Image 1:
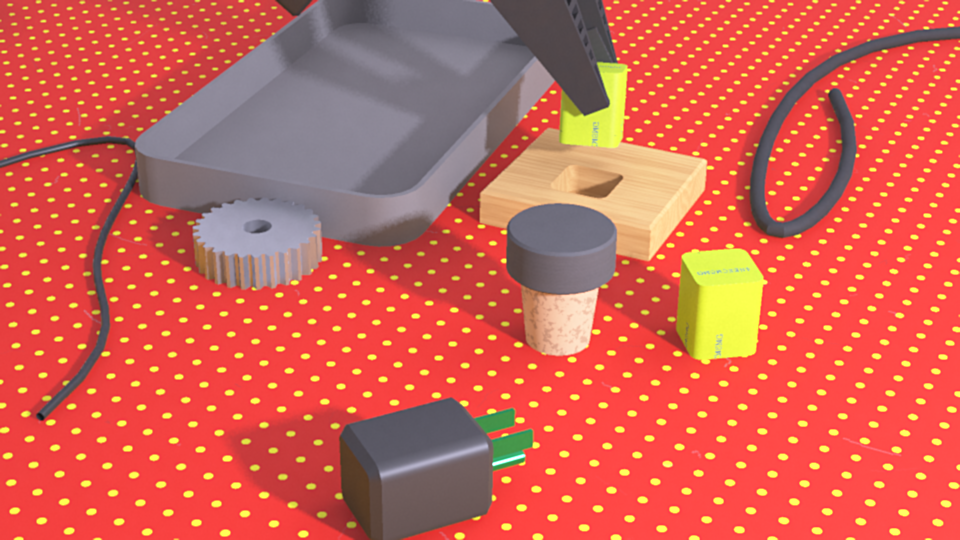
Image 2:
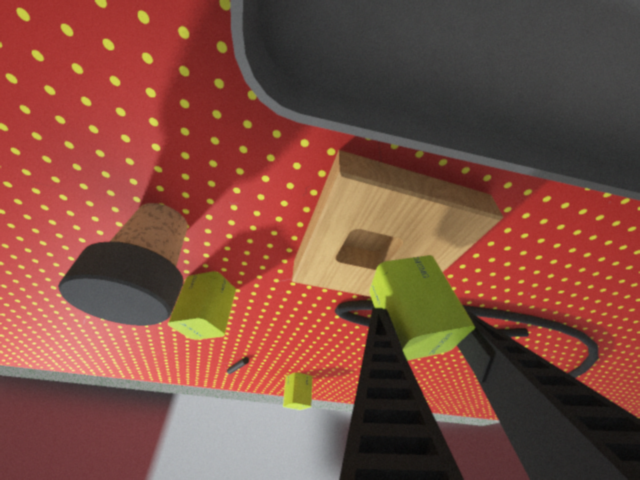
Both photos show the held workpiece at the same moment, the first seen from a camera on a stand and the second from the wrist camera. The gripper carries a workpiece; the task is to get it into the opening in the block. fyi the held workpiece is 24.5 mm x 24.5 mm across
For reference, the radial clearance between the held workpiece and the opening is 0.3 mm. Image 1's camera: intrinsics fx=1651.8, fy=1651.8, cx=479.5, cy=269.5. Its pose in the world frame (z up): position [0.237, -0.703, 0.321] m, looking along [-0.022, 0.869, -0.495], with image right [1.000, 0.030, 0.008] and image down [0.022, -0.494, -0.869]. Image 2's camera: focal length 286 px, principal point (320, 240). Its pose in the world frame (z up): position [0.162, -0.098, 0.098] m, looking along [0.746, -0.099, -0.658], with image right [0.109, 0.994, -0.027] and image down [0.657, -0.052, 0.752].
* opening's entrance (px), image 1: (587, 181)
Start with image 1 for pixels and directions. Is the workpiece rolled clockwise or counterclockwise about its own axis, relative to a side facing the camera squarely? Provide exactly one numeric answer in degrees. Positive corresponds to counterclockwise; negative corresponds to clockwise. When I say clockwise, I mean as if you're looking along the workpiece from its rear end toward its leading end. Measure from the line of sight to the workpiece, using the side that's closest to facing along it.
-6
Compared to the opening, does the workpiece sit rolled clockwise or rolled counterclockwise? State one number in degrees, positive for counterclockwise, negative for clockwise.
14
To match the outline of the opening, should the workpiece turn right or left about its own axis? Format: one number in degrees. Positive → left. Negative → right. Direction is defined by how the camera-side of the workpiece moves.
14
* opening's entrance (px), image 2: (367, 251)
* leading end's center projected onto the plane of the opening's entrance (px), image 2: (395, 251)
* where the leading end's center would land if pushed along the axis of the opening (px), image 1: (589, 168)
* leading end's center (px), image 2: (400, 275)
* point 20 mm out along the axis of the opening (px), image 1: (589, 137)
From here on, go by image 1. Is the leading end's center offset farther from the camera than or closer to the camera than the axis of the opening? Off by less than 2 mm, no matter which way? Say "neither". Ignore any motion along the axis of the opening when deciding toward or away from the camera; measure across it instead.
farther
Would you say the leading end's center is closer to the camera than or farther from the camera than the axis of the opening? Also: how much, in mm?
farther, 13 mm
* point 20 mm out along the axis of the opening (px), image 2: (371, 288)
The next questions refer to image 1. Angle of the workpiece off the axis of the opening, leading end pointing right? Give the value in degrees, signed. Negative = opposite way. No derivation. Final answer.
-1
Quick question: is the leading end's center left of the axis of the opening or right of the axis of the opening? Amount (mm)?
right, 1 mm
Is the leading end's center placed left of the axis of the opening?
no
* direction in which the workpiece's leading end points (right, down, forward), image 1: [-0.04, 0.96, 0.28]
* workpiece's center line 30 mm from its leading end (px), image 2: (432, 343)
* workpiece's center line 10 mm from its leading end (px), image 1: (592, 116)
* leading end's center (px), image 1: (590, 139)
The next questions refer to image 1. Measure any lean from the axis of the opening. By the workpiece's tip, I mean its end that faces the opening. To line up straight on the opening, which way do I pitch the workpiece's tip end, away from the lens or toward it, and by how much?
Away from the lens, 13°
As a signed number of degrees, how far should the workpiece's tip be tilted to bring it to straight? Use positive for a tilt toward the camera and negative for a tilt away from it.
-13°
